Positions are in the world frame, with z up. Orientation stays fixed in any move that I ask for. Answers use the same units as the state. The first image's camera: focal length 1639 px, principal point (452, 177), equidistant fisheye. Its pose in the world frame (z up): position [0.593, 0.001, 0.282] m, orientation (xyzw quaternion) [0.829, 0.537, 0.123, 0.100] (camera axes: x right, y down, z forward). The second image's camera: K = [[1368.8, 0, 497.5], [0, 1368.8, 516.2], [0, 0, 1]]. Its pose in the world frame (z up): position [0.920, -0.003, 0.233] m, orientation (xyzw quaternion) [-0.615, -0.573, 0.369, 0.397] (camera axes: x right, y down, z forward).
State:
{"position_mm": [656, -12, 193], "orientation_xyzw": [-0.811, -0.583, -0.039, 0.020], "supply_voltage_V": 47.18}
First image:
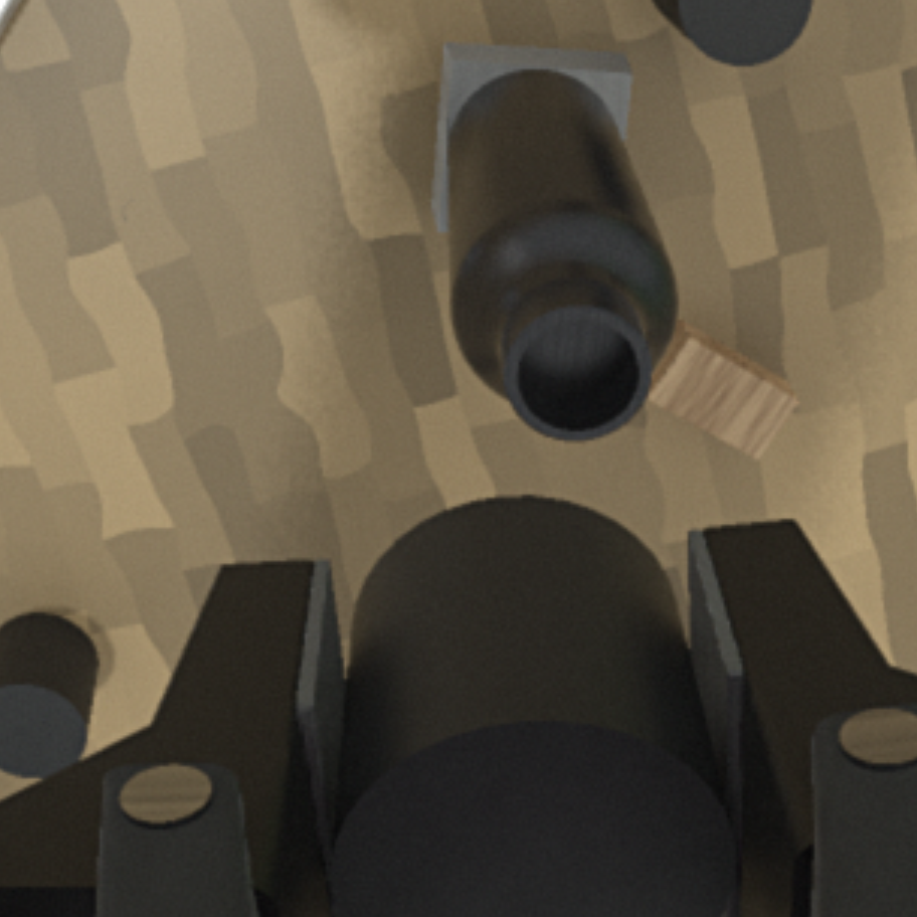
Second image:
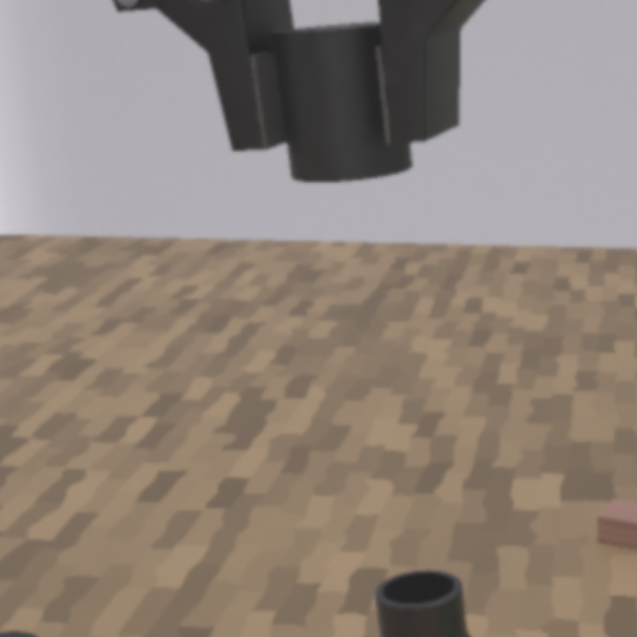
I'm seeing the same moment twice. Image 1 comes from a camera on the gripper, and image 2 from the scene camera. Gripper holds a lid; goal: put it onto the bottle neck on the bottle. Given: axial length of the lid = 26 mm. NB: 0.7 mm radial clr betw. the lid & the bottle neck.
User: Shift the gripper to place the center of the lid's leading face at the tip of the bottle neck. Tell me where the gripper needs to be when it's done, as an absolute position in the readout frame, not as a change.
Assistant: [677, -2, 115]

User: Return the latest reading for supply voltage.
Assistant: 47.18 V

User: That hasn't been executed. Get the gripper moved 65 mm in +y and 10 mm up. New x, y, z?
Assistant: [656, 53, 203]
